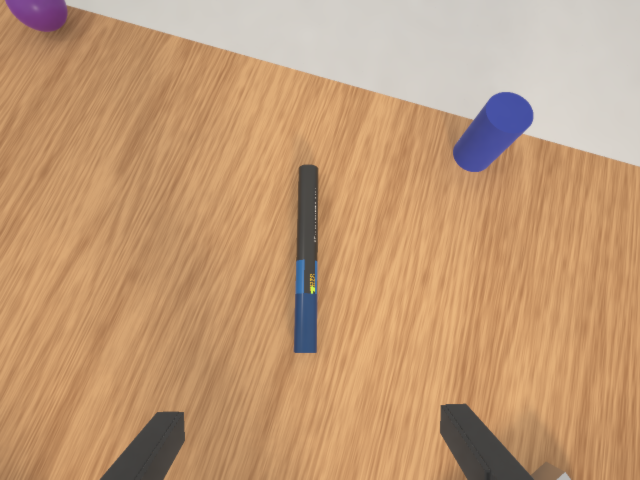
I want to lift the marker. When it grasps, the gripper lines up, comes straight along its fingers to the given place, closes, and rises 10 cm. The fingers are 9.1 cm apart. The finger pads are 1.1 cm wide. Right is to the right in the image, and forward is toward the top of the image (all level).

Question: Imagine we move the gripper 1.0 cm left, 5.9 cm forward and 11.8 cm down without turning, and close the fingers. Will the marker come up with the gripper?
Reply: Yes.

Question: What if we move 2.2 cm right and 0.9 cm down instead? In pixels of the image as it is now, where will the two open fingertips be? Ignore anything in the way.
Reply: [253, 419] and [488, 412]

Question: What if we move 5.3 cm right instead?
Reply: [334, 424] and [584, 417]

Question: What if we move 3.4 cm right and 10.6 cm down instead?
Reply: [295, 384] and [434, 380]

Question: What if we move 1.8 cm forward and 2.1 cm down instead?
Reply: [206, 365] and [418, 360]
